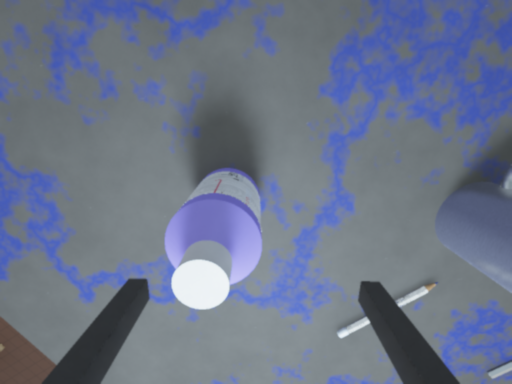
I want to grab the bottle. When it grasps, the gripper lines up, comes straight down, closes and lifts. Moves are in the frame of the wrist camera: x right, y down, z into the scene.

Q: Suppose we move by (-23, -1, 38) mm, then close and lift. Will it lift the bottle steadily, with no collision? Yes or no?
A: Yes

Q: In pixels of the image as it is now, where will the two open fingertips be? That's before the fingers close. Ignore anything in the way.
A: (135, 259) and (286, 261)
